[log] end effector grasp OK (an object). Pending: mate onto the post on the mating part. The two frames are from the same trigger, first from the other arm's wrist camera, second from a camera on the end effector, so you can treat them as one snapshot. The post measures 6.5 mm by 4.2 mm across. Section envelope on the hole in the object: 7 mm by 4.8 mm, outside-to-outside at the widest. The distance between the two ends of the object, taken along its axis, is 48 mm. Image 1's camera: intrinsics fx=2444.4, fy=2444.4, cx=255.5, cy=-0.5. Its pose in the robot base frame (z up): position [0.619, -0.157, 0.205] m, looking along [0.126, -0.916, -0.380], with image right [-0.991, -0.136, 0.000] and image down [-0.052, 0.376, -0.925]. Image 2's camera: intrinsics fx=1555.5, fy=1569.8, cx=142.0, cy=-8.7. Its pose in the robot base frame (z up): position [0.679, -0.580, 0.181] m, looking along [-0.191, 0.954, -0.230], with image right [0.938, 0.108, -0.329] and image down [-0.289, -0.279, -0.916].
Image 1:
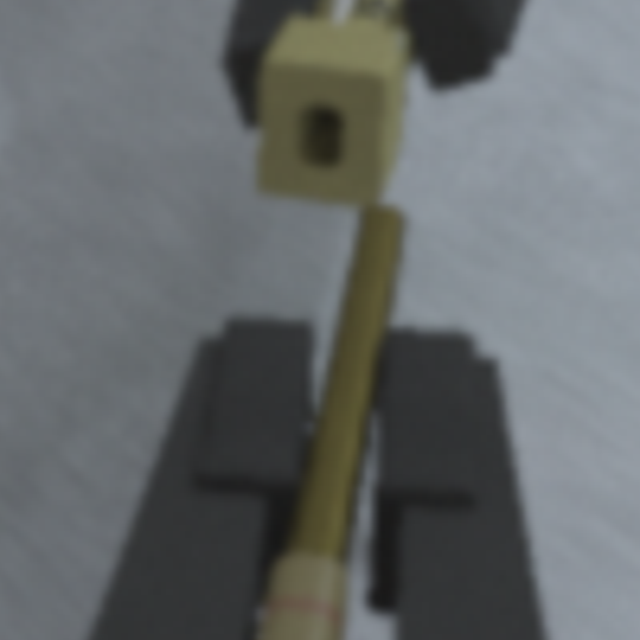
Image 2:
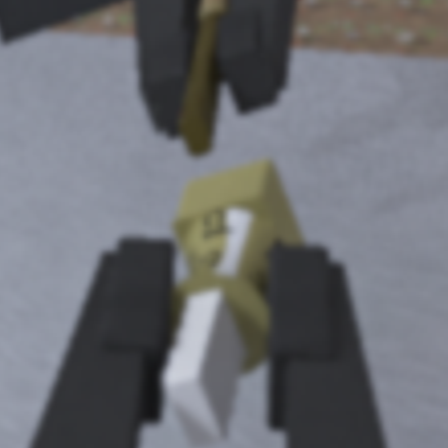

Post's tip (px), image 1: (381, 236)
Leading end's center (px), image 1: (320, 136)
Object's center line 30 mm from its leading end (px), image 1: (374, 29)
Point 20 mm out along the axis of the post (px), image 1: (399, 143)
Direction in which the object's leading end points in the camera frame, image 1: [-0.23, 0.35, -0.91]
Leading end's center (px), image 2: (247, 217)
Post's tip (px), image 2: (195, 137)
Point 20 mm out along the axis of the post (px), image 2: (185, 190)
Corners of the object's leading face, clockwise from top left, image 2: (184, 181), (272, 155), (310, 253), (223, 276)
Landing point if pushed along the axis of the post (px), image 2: (254, 141)
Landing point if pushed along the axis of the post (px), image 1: (286, 261)
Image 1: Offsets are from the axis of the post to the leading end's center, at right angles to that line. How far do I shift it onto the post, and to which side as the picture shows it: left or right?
7.8 mm to the right
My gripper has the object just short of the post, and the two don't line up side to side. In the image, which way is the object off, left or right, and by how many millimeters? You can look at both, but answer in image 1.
Left, 7.8 mm
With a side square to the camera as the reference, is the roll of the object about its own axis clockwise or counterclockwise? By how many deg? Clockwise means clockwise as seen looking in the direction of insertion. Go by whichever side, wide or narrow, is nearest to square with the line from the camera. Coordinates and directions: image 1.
Clockwise, 21.2°
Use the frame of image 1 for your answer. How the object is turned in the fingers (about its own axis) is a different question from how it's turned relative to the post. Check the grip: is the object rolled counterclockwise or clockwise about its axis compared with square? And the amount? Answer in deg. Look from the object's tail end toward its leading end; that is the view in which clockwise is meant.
Counterclockwise, 22.4°
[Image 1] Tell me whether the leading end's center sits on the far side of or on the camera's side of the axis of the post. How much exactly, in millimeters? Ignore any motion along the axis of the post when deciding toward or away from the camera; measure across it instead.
Far side, 4.8 mm
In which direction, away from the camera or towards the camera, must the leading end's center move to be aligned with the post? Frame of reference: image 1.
Towards
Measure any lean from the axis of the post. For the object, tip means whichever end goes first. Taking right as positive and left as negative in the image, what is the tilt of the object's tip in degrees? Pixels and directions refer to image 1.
-5.2°
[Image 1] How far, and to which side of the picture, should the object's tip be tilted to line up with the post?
5.2° to the right
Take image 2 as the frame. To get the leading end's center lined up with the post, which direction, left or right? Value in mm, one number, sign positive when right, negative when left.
-9.1
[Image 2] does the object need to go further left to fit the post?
yes
